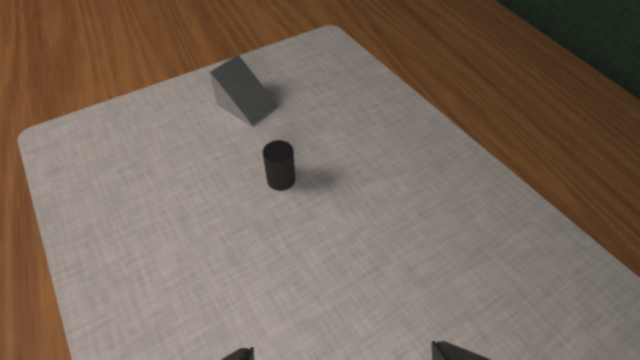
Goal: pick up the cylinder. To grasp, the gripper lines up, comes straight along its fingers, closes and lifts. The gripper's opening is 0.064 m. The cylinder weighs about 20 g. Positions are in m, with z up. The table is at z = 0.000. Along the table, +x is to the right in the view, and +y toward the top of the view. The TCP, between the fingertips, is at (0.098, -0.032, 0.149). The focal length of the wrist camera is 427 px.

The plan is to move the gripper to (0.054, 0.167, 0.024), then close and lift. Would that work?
Yes

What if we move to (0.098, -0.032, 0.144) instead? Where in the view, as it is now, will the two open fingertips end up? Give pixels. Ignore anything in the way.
(255, 359) and (428, 353)
